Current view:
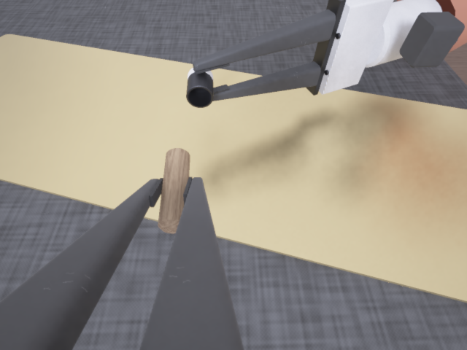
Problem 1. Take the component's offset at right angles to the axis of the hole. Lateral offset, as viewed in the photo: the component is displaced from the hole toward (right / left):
Left
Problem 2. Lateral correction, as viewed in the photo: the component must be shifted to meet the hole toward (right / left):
Right
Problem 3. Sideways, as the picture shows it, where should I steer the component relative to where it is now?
Further right
